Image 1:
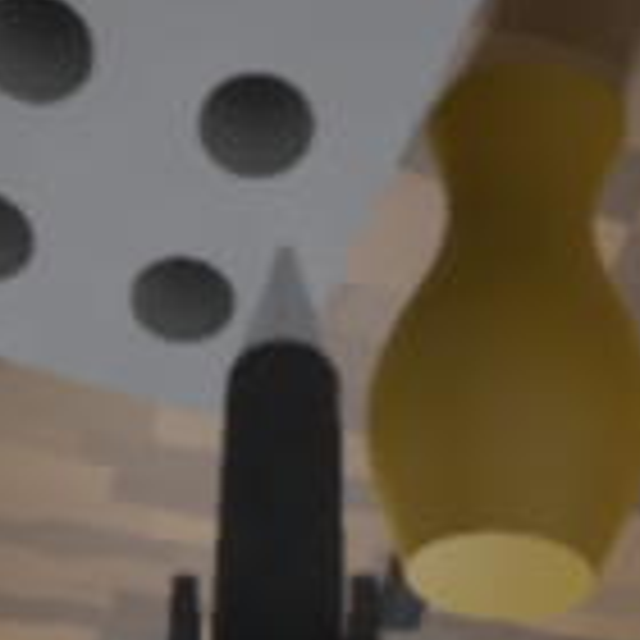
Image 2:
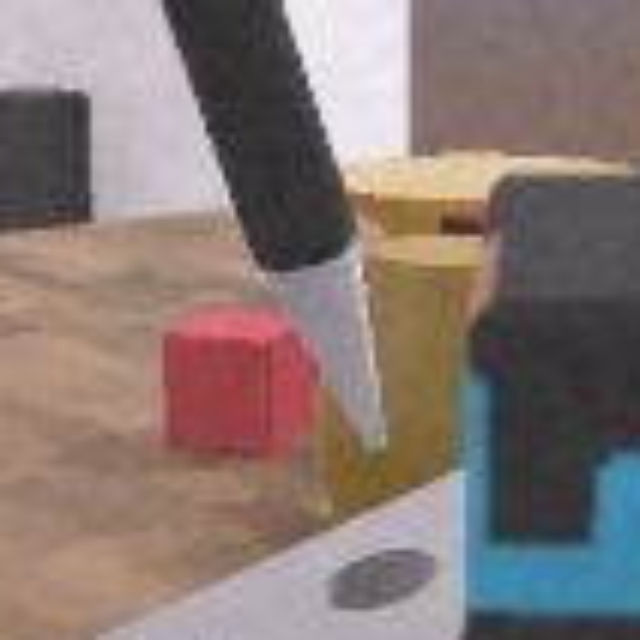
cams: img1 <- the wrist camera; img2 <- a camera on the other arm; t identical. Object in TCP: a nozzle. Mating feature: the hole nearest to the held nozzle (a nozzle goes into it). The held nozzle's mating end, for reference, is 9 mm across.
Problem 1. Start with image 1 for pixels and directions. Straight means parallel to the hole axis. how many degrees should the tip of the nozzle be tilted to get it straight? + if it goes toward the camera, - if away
+4°
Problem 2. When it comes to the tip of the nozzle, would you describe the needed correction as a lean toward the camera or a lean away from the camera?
Toward
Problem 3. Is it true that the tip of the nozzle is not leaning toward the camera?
Yes
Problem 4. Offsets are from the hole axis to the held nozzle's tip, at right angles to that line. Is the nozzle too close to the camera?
No.
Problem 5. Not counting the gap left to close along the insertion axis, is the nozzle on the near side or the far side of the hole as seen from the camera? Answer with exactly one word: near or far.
far
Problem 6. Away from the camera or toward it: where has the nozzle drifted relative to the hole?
Away from it
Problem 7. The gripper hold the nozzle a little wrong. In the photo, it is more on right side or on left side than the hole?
Right side
